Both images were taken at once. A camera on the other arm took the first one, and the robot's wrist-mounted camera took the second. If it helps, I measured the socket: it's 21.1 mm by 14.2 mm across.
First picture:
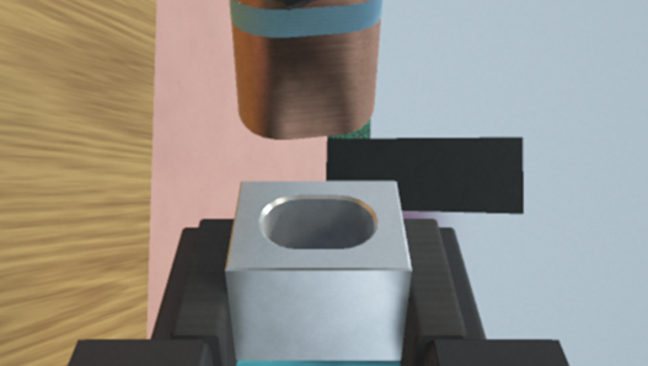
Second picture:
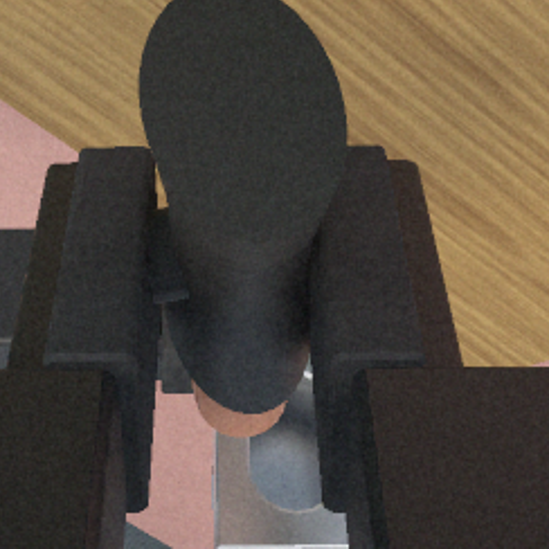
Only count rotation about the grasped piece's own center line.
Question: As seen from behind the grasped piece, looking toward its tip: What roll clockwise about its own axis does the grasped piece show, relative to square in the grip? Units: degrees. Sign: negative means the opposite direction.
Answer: -12

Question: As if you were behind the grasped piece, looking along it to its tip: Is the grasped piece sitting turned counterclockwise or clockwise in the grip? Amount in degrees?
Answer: 12° counterclockwise

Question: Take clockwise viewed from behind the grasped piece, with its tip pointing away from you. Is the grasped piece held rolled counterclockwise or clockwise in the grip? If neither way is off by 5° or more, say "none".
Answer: counterclockwise

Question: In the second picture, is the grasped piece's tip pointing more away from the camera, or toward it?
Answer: away
